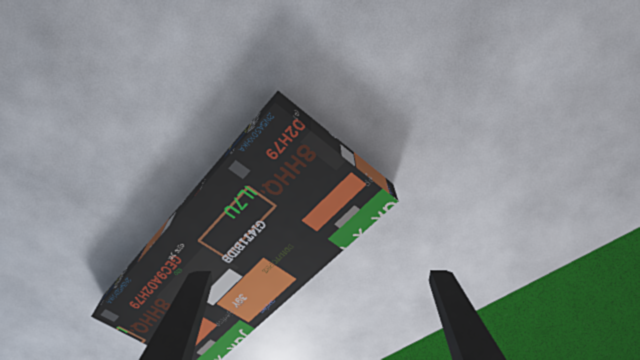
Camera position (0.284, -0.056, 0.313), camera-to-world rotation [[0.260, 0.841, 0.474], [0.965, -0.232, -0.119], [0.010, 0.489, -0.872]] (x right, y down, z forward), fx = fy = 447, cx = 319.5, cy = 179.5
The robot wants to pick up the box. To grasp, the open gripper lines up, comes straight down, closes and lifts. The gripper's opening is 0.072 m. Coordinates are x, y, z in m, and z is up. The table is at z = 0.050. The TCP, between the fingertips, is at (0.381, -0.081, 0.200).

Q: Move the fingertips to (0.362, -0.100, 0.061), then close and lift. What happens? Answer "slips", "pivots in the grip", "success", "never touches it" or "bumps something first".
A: slips
